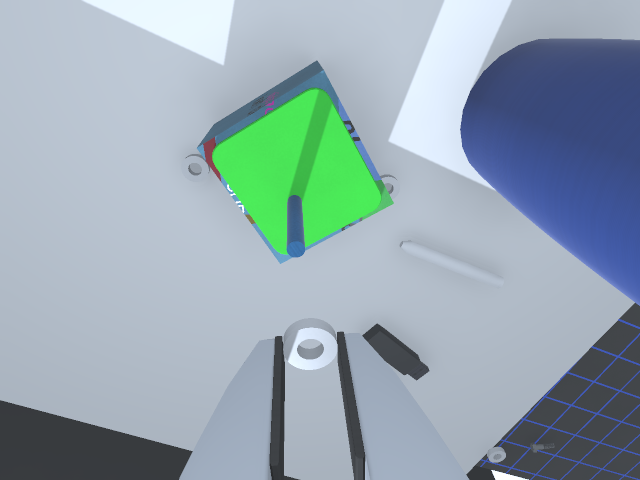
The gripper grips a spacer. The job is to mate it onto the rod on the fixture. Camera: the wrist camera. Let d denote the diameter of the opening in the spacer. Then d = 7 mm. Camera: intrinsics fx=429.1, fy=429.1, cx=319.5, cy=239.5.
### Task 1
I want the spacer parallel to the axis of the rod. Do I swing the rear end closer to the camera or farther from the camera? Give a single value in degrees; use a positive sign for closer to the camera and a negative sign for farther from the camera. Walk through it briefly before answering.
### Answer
Leading end at [309, 338]
10 mm back along its center line: [311, 365]
If it were straight, that would be at [311, 365]
The difference has a component of 0.0 px closer to the camera
At about 3.06 px/mm, that's 0.0 / 3.06 = 0.0 mm
Its rear end leans asin(0.0 / 10) = 0° that way
Final answer: 0

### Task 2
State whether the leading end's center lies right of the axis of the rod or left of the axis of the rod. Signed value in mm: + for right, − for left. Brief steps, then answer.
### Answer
Leading end at [309, 338], rod at [295, 249]
Gap along the axis ≈ 40.8 mm
Pushed straight on, it lands at [304, 262]
Its miss has a component of 8.4 px right
Scale that way ≈ 2.86 px/mm
Offset = 8.4 / 2.86 = 2.9 mm
Final answer: 2.9

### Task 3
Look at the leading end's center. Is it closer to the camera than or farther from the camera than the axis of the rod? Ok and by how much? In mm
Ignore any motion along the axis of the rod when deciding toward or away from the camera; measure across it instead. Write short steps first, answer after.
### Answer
Leading end at [309, 338], rod at [295, 249]
Gap along the axis ≈ 40.8 mm
Pushed straight on, it lands at [304, 262]
Its miss has a component of 13.4 px farther from the camera
Scale that way ≈ 2.5 px/mm
Offset = 13.4 / 2.5 = 5.4 mm
Final answer: 5.4 mm farther

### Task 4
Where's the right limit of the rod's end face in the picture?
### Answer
[305, 249]

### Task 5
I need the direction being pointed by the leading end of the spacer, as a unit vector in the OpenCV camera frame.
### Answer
[-0.06, -0.45, 0.89]

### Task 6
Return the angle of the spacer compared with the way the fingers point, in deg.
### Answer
0

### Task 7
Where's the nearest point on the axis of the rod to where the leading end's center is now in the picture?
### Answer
[298, 323]
